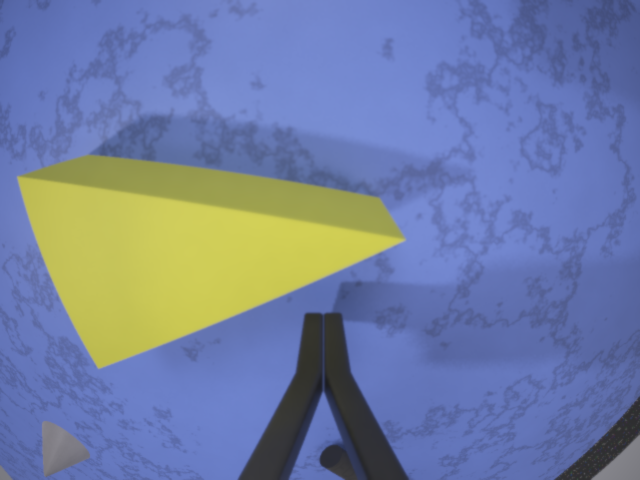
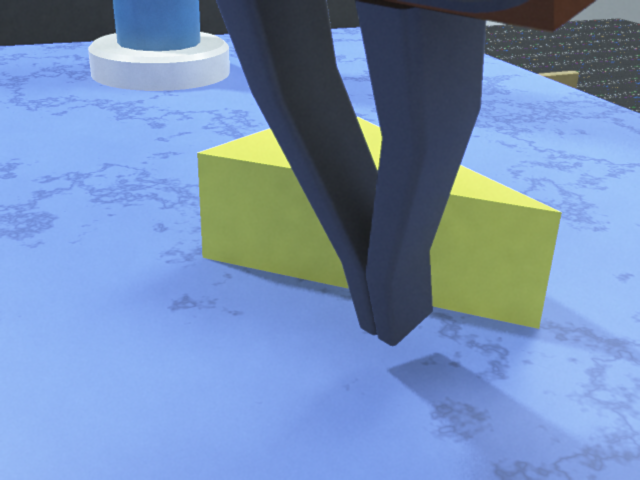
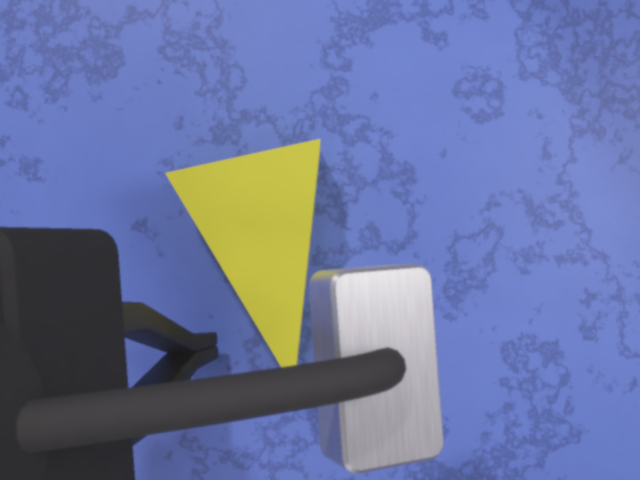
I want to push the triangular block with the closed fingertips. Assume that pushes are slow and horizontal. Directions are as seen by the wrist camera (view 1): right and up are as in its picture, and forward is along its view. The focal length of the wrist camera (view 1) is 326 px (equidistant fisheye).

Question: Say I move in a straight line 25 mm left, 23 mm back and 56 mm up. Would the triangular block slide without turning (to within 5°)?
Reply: No.
